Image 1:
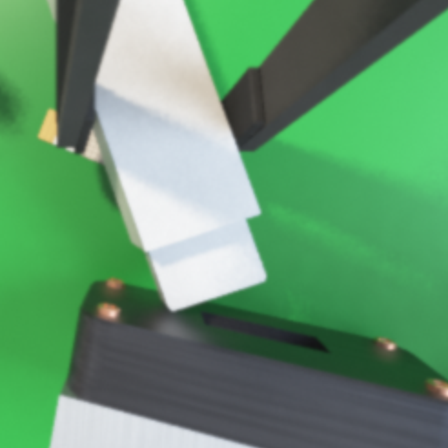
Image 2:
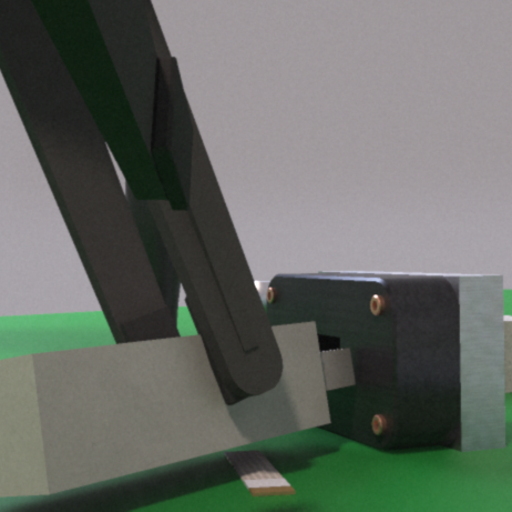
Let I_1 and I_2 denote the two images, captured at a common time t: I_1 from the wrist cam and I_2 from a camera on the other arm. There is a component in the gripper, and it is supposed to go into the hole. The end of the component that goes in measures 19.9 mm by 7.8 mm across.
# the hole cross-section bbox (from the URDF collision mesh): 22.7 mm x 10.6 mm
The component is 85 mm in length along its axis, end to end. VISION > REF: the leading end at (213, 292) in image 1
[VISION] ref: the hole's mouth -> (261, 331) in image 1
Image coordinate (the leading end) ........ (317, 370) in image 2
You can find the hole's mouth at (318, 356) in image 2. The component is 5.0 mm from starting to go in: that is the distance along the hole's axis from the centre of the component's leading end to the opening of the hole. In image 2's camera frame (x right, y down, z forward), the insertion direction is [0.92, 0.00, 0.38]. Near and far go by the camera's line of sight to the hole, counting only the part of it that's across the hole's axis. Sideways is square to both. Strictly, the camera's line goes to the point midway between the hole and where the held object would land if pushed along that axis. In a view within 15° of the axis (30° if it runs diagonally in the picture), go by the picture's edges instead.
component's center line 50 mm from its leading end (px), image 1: (131, 63)
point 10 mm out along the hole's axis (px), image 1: (271, 281)
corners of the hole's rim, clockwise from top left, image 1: (200, 310), (316, 337), (332, 354), (204, 324)
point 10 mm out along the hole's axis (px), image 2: (277, 359)
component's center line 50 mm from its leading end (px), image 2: (155, 399)
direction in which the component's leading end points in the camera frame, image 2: [0.62, 0.00, 0.79]
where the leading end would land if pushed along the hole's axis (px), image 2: (337, 369)
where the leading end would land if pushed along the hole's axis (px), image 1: (208, 316)
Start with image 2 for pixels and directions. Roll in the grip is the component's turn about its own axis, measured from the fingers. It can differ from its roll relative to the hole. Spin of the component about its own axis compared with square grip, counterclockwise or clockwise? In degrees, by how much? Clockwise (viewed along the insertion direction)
clockwise, 3.0 degrees
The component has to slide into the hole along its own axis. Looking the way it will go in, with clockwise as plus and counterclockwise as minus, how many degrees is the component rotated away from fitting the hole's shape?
-9.7°
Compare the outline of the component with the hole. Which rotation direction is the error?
Counterclockwise
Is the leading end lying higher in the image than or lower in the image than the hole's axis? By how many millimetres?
lower, 3 mm
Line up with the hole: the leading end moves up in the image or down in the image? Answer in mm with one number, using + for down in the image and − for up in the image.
-3
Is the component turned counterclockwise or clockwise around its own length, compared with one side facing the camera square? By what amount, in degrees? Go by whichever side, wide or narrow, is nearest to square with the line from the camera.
clockwise, 2.1 degrees
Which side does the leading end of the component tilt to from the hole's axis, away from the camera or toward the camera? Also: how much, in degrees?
away, 29.0 degrees
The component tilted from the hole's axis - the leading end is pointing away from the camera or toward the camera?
away
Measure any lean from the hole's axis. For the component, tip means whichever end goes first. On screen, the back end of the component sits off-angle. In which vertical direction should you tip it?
Up
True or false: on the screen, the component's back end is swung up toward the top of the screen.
False
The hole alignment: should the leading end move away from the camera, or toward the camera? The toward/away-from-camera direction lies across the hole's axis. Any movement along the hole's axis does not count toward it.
away
